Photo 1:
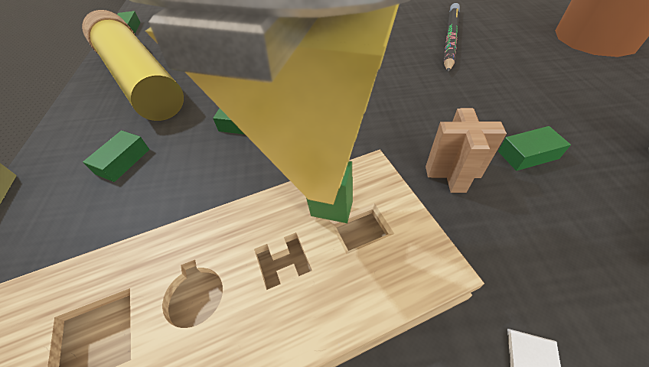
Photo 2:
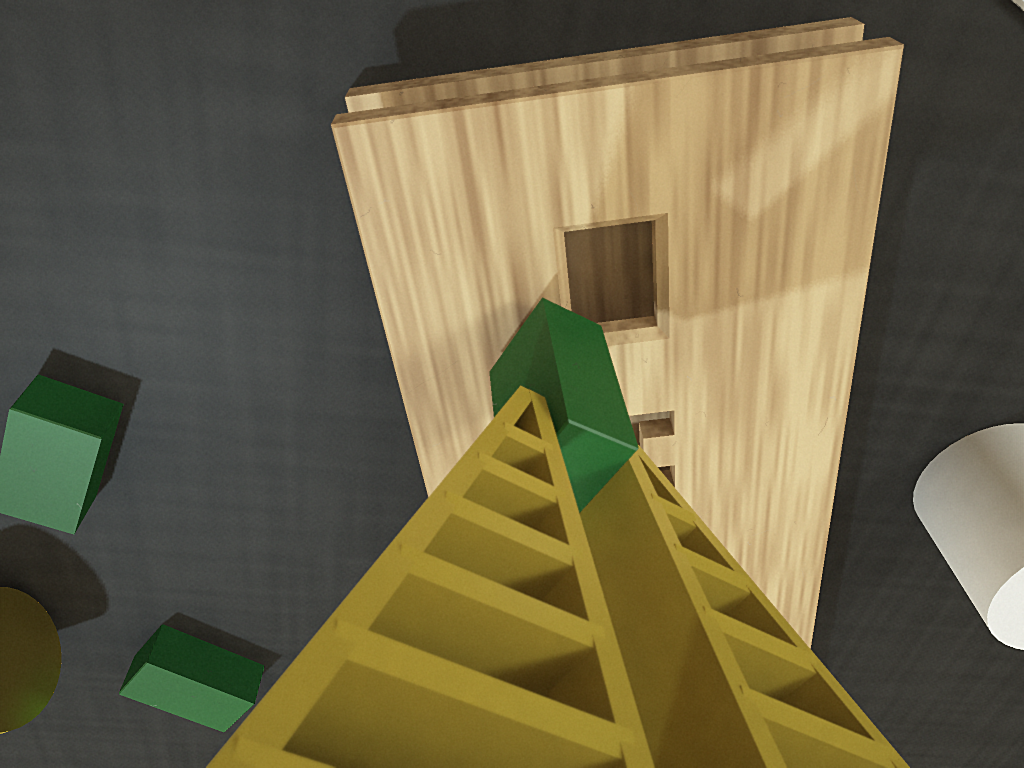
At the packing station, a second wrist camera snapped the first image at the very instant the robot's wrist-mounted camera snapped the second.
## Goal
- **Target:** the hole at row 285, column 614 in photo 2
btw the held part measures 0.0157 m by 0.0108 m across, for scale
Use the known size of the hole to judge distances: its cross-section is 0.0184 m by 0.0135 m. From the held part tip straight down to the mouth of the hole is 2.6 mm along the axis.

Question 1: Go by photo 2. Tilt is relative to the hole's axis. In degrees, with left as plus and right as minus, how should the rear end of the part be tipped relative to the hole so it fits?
+2°
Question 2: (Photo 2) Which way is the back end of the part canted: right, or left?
It's canted right.
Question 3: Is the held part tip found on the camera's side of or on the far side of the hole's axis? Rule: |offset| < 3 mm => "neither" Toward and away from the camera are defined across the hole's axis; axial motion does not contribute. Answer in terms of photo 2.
Far side
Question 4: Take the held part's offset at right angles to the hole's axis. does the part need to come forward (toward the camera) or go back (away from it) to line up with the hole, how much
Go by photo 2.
forward, 7.0 mm
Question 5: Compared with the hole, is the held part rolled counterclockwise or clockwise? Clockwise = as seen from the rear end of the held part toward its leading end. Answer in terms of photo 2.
Clockwise
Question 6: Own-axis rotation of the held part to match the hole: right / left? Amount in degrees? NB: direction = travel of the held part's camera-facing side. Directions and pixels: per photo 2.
Left, 38°
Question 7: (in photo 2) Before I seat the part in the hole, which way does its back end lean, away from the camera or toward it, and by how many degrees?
Away from the camera, by 4 degrees.
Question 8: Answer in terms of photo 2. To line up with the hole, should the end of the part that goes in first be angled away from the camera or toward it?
away
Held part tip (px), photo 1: (332, 209)
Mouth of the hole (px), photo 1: (361, 227)
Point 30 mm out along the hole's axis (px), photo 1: (365, 182)
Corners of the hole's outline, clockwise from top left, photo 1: (334, 222), (373, 207), (389, 232), (348, 249)
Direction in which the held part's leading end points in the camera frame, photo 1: [0.08, 0.56, 0.82]
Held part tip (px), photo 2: (544, 347)
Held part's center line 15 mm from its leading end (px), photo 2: (556, 410)
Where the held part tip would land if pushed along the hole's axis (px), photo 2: (543, 339)
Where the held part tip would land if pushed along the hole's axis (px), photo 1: (332, 212)
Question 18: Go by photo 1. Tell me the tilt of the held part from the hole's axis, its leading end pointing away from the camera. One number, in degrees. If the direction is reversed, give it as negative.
4
